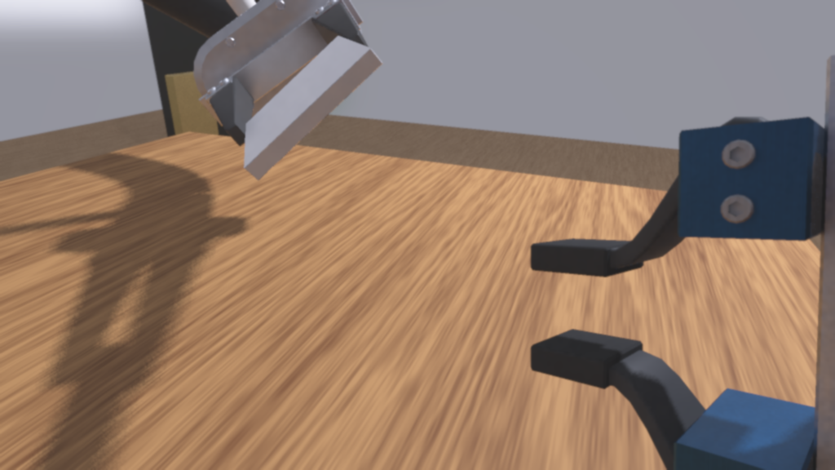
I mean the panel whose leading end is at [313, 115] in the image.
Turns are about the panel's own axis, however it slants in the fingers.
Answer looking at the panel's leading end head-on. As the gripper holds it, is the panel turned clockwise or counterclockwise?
counterclockwise

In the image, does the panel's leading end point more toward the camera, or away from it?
toward

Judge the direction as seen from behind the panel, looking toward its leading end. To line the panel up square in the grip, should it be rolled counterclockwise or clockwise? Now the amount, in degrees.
counterclockwise, 6.7 degrees

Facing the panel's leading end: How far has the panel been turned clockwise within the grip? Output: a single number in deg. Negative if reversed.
-6.7
